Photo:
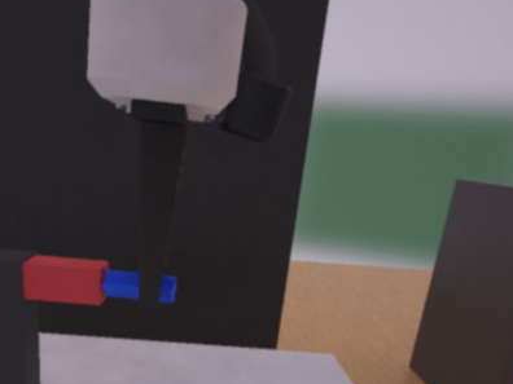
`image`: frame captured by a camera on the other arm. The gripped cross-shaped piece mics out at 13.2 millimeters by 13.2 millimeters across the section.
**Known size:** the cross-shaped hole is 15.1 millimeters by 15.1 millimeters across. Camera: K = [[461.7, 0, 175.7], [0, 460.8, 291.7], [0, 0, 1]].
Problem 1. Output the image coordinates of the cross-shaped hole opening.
(104, 282)
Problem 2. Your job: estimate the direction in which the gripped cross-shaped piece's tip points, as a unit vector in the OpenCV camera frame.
[-0.99, -0.11, 0.10]
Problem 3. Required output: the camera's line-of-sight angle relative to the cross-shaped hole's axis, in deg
79°
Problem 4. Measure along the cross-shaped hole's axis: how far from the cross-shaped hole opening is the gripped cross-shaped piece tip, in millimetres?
2.5 mm
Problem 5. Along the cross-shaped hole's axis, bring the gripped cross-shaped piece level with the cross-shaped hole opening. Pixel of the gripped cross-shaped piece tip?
(101, 282)
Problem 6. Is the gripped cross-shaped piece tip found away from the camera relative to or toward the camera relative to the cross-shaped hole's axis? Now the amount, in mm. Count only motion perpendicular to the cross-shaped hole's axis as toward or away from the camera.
Hard to tell from this view: somewhere between 15.0 mm toward and 0.0 mm. I'd look again from closer, or from another side.
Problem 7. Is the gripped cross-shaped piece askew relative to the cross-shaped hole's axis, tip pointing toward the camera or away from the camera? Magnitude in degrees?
away, 3°
